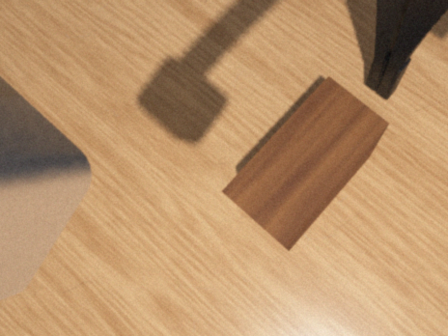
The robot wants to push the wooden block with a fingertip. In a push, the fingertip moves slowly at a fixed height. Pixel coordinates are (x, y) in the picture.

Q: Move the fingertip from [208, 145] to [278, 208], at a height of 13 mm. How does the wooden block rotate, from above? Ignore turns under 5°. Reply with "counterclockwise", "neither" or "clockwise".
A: counterclockwise
